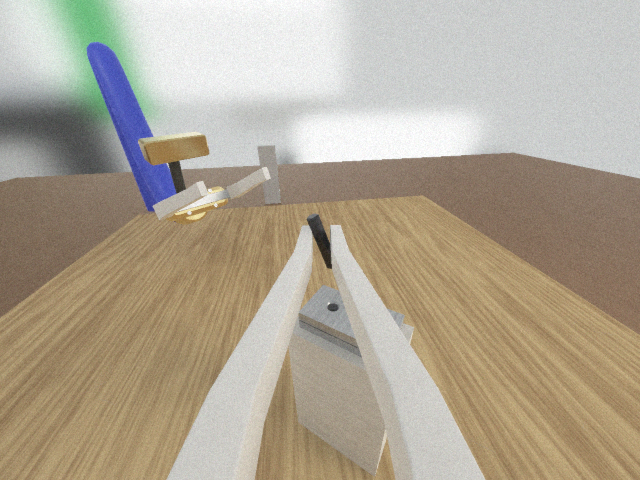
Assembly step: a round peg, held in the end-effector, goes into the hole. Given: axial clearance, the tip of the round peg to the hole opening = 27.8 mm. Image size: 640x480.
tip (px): (332, 265)
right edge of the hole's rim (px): (338, 306)
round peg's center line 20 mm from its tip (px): (320, 236)
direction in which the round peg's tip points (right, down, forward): [0.34, 0.82, 0.46]
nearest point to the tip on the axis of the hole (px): (333, 269)
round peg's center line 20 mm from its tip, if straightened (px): (332, 234)
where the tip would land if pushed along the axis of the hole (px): (332, 302)

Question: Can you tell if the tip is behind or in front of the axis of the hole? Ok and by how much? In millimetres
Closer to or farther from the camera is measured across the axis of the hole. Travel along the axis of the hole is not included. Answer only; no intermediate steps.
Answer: 3 mm behind

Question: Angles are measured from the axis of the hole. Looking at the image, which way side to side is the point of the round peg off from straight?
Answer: Right

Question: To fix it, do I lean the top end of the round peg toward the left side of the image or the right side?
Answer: Right side
